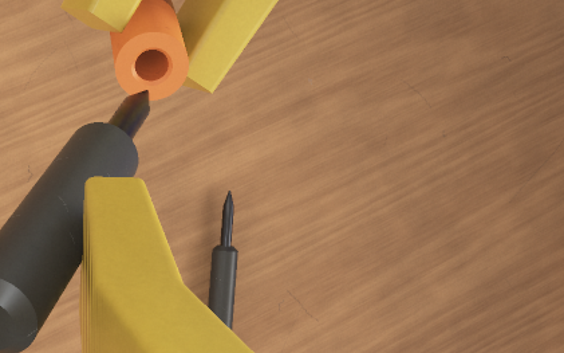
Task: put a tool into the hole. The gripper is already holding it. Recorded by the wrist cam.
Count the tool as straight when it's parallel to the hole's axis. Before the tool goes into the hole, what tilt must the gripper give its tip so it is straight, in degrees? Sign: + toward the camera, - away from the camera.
+7°
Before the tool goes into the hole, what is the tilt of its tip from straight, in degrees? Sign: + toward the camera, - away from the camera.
-7°
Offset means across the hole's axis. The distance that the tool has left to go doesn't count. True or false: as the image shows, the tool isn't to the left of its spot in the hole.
False
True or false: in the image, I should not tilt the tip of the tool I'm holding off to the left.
False
